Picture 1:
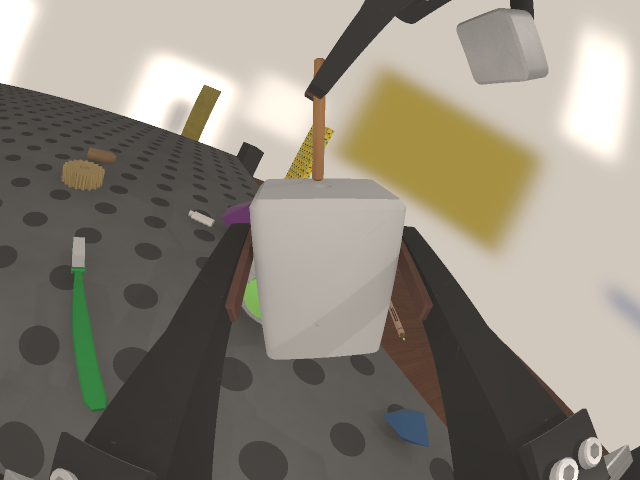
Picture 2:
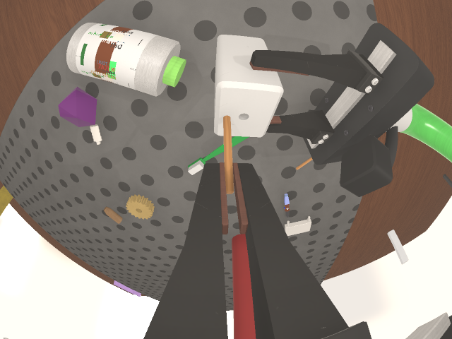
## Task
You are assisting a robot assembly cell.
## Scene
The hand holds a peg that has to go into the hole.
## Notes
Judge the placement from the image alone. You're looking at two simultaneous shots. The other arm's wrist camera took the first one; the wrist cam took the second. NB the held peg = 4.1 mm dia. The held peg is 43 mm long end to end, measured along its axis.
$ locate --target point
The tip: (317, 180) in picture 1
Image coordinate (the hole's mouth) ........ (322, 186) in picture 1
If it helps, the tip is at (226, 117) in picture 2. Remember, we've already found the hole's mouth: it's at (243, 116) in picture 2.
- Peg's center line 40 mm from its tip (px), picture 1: (319, 67)
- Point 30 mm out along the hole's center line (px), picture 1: (324, 91)
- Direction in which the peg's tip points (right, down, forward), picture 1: [-0.02, 0.91, 0.41]
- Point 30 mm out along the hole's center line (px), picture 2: (248, 165)
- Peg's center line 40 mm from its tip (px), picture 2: (229, 186)
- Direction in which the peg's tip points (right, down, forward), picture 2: [-0.02, -0.91, 0.41]
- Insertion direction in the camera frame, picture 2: [-0.02, -0.91, 0.41]
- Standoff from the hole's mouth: 0.1 mm
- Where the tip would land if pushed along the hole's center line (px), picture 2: (226, 116)
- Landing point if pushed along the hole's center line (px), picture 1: (317, 180)

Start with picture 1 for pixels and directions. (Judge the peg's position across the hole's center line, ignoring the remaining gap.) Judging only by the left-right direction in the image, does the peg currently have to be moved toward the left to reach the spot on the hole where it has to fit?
No

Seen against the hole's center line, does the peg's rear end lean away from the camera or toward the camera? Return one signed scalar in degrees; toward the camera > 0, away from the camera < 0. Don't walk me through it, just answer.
0

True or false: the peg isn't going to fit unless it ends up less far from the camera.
True

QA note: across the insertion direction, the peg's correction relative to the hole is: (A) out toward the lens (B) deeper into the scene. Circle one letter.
A
